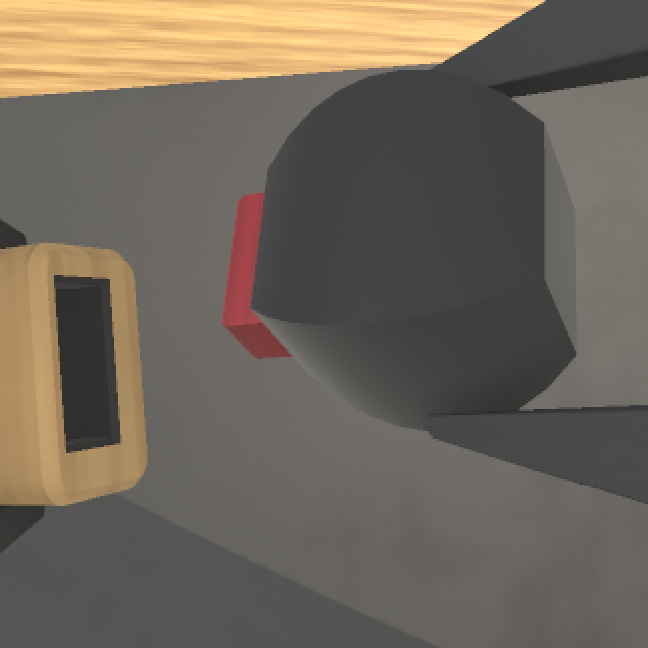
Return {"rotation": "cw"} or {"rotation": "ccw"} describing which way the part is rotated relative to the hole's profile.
{"rotation": "cw"}
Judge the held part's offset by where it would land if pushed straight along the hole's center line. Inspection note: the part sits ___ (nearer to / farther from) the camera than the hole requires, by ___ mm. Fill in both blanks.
Farther from, 6 mm
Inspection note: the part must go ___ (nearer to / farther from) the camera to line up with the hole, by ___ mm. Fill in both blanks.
Nearer to, 6 mm
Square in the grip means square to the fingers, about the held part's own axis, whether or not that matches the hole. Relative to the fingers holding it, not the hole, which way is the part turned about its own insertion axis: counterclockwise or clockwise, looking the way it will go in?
Clockwise
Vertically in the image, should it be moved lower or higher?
Lower
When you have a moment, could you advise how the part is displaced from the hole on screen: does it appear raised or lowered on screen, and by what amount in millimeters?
Raised, 10 mm
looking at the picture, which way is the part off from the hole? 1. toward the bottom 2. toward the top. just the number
2
